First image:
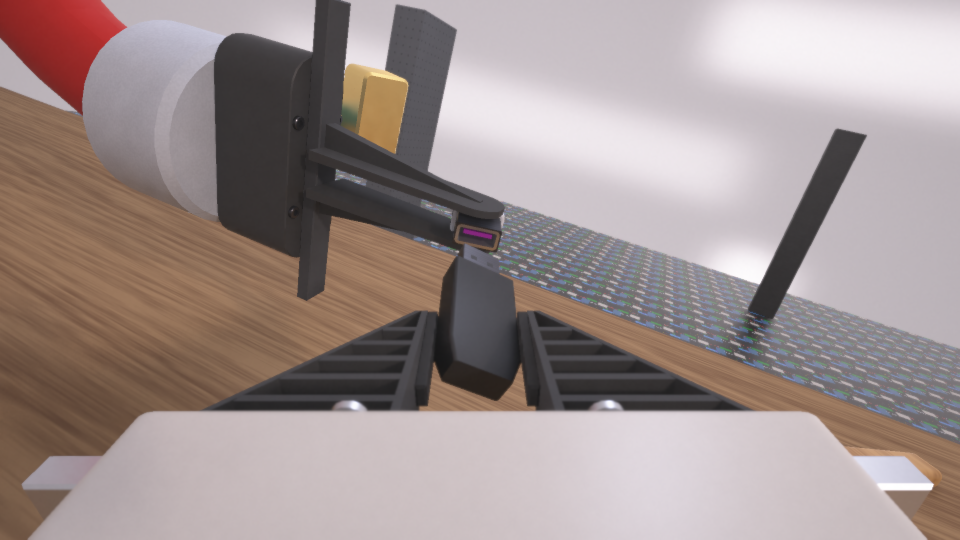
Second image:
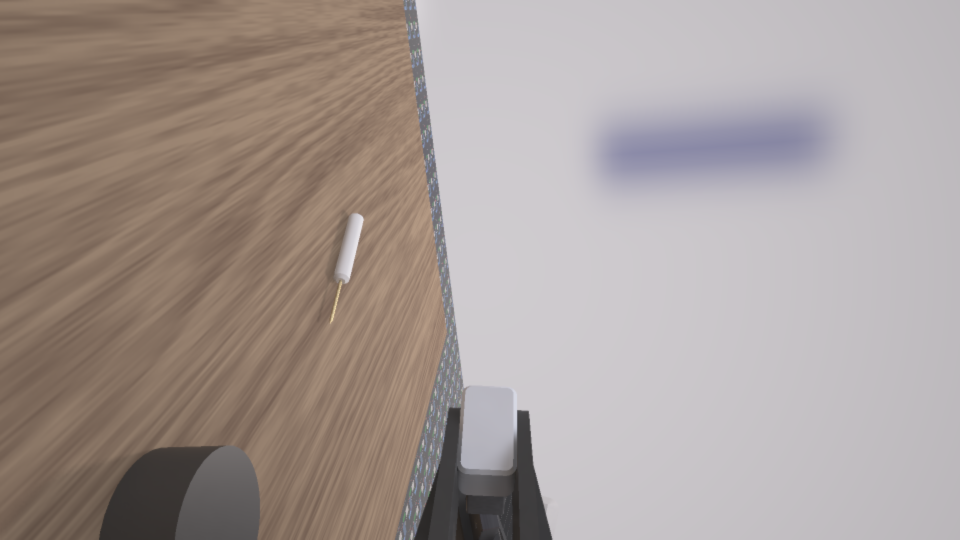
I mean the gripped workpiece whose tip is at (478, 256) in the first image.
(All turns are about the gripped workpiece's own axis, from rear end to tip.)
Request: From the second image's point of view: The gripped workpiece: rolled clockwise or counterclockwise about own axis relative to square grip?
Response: counterclockwise
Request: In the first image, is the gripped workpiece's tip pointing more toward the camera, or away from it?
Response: away
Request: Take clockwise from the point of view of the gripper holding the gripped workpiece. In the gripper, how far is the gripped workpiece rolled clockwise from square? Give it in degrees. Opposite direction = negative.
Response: +28
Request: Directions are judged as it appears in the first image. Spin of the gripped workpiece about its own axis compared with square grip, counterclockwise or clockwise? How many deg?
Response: 28° clockwise
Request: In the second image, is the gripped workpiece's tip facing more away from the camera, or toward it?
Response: toward
